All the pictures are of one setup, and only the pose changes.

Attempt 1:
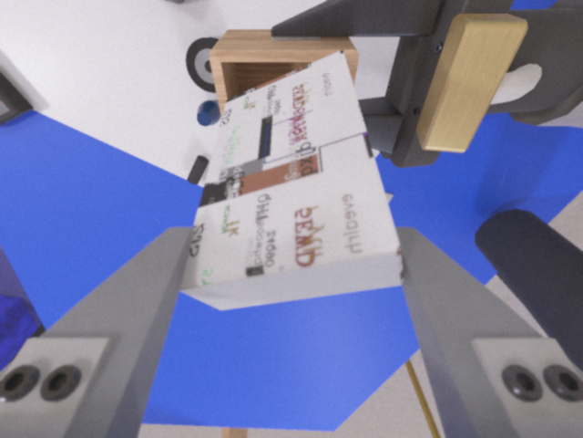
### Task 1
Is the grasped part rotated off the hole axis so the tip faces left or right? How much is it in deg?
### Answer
1 degree left
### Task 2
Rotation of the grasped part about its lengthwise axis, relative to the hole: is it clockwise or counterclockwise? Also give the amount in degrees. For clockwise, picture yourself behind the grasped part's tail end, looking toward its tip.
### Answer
22 degrees counterclockwise
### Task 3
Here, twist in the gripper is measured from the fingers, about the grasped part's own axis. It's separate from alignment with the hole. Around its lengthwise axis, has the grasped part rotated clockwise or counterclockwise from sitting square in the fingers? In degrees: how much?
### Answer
22 degrees counterclockwise
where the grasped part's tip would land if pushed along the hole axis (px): [289, 88]
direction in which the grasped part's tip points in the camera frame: [-0.01, -0.81, 0.58]

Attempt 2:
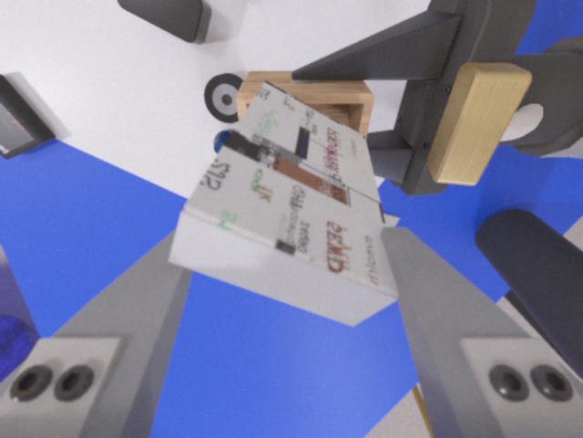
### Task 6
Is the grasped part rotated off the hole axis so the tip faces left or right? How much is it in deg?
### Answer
6 degrees right
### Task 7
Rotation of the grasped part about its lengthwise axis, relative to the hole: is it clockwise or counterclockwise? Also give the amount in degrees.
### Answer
26 degrees clockwise
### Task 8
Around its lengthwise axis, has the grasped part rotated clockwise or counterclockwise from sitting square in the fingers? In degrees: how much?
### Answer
26 degrees clockwise
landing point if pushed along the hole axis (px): [307, 123]
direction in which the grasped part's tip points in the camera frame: [0.11, -0.67, 0.73]

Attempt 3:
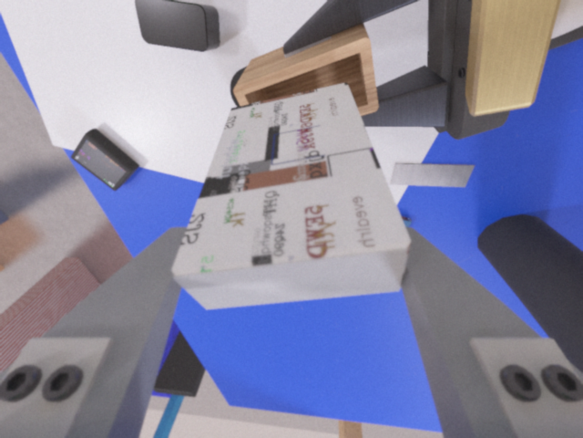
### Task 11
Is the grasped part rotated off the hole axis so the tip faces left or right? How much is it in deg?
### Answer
5 degrees left
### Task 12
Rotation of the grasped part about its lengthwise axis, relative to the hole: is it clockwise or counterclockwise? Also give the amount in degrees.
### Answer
8 degrees clockwise
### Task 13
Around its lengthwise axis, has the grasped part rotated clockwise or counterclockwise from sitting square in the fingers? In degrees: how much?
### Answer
12 degrees counterclockwise
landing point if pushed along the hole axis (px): [293, 105]
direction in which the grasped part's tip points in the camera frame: [0.00, -0.73, 0.68]

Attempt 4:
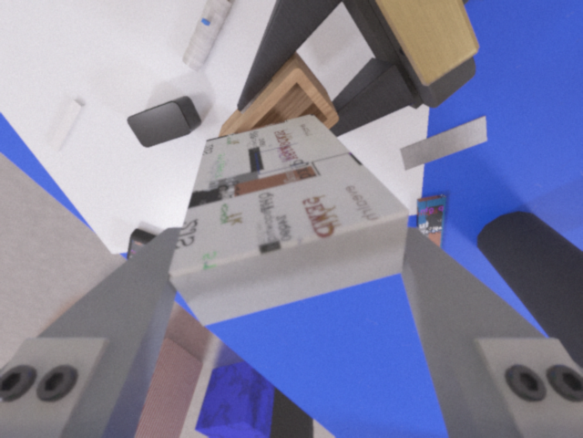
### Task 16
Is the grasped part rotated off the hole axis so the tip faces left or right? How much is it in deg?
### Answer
7 degrees left
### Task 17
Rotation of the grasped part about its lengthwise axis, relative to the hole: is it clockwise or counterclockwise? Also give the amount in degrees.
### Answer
33 degrees clockwise
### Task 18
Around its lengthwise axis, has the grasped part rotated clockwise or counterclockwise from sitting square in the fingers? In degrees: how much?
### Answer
11 degrees counterclockwise
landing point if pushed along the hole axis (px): [265, 139]
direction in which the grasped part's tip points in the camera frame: [-0.18, -0.57, 0.80]

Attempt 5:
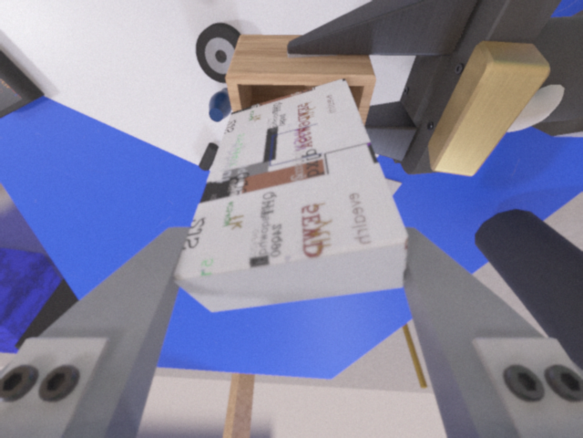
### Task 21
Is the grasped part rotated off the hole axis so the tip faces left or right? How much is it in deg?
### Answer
2 degrees left
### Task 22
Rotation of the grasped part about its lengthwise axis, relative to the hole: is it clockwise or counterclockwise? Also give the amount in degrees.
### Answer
16 degrees counterclockwise
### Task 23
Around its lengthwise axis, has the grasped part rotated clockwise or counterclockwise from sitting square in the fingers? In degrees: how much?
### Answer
16 degrees counterclockwise
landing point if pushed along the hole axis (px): [291, 111]
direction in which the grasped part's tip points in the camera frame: [0.00, -0.73, 0.68]

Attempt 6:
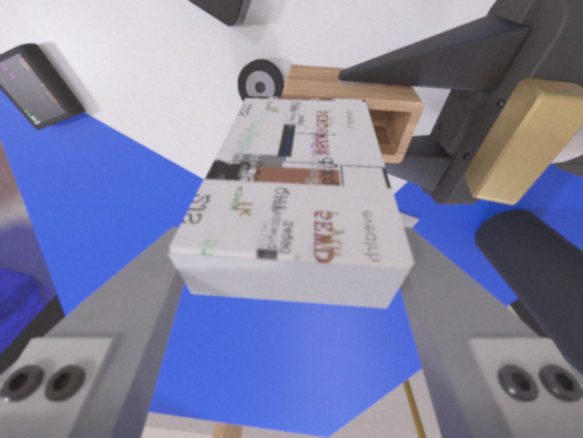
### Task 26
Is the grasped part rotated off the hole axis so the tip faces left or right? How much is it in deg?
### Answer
0 degrees
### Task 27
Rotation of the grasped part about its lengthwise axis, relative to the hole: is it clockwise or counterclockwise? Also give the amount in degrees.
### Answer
3 degrees counterclockwise
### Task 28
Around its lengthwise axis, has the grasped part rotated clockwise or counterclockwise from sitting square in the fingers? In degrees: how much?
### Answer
0 degrees
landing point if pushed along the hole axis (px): [304, 115]
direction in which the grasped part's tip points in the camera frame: [0.08, -0.72, 0.69]

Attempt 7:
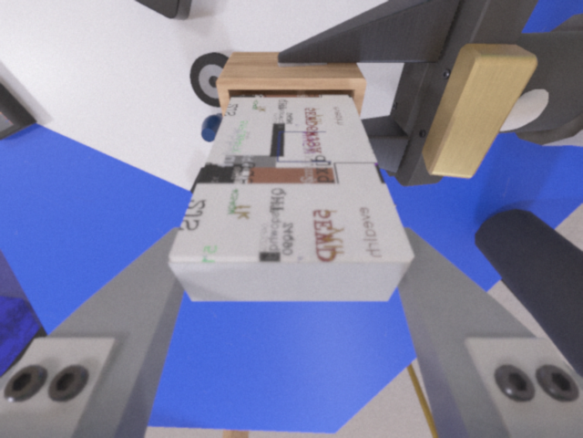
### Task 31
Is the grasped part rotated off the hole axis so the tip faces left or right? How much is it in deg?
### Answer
0 degrees
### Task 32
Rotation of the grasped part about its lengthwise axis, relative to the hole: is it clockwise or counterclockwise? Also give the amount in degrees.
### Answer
0 degrees
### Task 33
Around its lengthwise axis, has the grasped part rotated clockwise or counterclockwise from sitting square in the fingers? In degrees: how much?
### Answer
0 degrees
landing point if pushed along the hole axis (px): [291, 115]
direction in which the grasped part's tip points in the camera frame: [0.00, -0.73, 0.68]

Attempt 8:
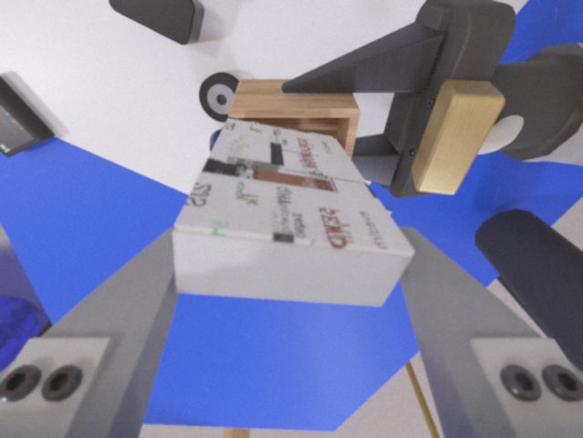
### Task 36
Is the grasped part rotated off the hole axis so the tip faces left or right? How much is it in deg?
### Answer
4 degrees left
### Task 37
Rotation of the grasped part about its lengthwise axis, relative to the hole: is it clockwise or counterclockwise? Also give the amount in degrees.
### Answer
12 degrees clockwise
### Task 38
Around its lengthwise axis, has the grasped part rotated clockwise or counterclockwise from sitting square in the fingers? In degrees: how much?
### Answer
12 degrees clockwise
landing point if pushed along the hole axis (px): [280, 138]
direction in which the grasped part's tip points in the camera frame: [-0.08, -0.57, 0.82]
